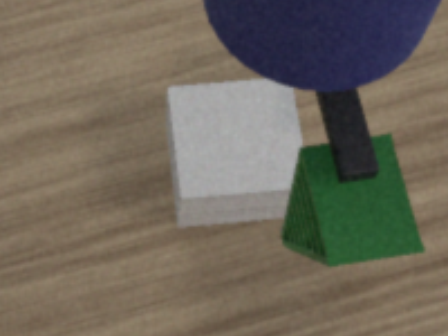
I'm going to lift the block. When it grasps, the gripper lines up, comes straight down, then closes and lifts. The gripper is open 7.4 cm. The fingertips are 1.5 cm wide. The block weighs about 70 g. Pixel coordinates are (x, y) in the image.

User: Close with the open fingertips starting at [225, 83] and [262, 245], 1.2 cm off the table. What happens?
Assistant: It's held firmly, and lifts cleanly.
